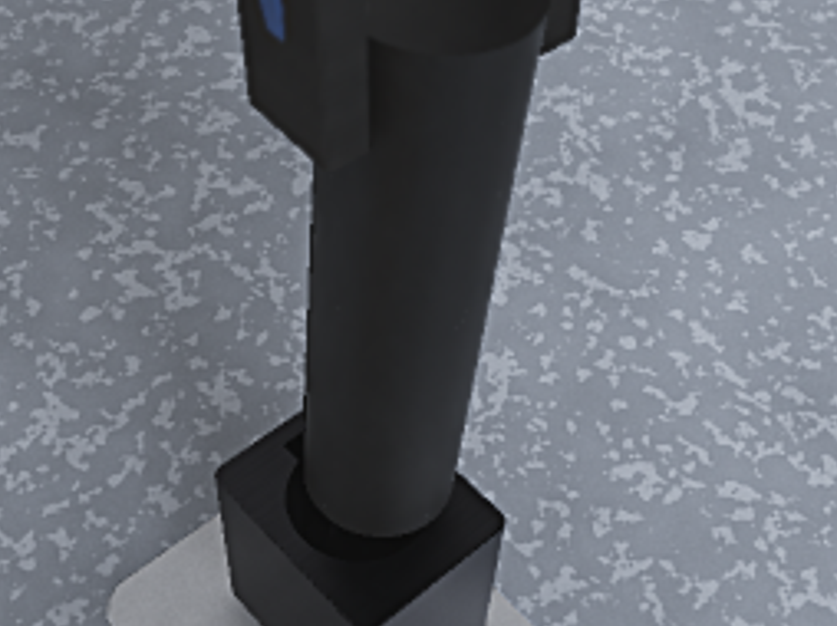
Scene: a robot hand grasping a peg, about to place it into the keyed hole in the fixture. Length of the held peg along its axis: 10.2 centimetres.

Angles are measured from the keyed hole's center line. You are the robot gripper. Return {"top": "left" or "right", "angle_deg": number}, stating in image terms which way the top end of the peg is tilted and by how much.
{"top": "right", "angle_deg": 3}
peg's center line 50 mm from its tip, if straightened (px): (385, 291)
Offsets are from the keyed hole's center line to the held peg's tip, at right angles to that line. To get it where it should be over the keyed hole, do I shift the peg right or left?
left
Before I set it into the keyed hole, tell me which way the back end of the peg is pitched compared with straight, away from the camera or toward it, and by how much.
Away from the camera by 2°
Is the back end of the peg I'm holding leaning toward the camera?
No.
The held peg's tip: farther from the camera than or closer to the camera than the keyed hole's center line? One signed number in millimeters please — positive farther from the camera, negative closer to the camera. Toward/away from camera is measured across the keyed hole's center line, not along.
0.5
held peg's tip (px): (379, 472)
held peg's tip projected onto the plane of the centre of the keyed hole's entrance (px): (378, 494)
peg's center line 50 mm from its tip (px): (401, 283)
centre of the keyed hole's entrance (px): (358, 496)
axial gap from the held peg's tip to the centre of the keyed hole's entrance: 7.4 mm
